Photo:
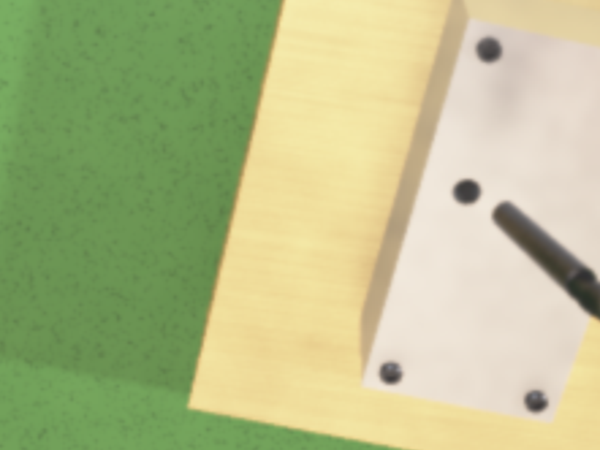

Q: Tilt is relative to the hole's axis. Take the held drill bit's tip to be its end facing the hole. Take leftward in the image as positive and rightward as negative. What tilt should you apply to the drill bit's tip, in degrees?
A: -15°
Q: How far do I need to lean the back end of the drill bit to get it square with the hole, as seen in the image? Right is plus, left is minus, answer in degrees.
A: -15°
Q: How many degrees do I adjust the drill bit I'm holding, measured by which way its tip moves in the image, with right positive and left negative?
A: 15°
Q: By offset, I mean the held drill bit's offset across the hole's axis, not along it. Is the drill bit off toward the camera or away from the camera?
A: toward the camera
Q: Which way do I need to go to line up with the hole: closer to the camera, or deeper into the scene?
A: Deeper into the scene.
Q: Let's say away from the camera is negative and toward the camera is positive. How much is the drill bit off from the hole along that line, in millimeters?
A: +5.5 mm
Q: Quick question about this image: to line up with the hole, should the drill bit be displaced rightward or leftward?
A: It should be displaced leftward.
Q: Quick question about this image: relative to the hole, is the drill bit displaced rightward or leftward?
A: It's displaced rightward.
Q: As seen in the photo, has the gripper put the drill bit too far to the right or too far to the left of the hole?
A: It has put it too far to the right.
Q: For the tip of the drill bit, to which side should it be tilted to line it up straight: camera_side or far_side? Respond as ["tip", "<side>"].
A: ["tip", "camera_side"]
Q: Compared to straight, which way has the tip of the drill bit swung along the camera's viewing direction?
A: Away from the camera
